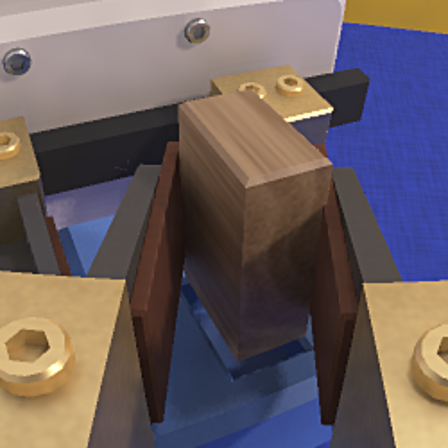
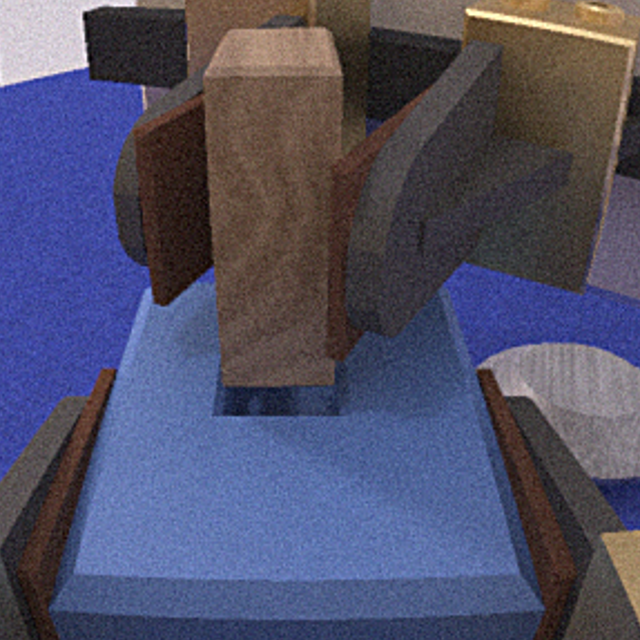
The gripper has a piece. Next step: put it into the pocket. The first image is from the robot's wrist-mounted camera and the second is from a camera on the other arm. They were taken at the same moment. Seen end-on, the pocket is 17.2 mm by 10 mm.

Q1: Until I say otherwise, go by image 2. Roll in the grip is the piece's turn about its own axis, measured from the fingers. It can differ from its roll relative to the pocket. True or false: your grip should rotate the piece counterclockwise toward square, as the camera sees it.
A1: False

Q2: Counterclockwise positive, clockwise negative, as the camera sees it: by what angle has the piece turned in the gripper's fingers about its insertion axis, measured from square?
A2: 27°
